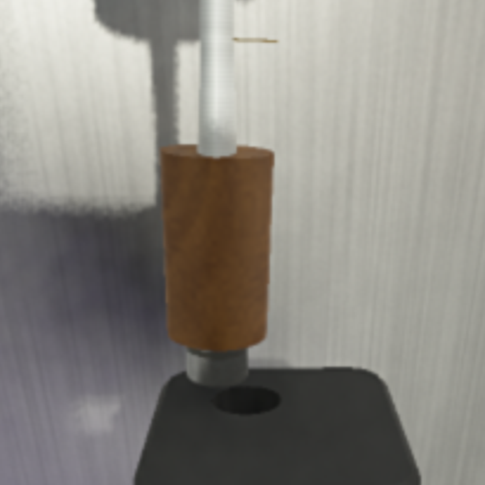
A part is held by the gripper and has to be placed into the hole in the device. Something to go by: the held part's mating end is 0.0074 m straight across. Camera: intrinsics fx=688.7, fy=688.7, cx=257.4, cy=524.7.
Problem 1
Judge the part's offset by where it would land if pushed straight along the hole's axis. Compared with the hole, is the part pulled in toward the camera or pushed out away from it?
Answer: Pushed out
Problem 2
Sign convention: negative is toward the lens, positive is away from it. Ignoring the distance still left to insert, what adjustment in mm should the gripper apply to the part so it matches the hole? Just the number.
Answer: -2
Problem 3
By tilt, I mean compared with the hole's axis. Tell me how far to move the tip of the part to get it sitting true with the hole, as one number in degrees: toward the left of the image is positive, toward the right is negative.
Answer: -2.8°
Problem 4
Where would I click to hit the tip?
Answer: (217, 375)
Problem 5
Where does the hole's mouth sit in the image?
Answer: (246, 399)
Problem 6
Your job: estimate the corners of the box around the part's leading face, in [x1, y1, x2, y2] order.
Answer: [187, 364, 247, 387]
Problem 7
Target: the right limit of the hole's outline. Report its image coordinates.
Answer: (281, 398)
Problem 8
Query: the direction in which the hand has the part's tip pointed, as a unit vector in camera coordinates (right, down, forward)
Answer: [-0.03, 0.82, 0.57]
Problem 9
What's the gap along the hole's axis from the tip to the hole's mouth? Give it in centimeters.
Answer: 0.2 cm
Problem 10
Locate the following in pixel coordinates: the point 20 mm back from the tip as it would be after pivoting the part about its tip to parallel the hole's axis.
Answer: (207, 194)
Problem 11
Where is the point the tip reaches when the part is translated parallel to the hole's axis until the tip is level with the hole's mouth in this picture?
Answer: (218, 394)
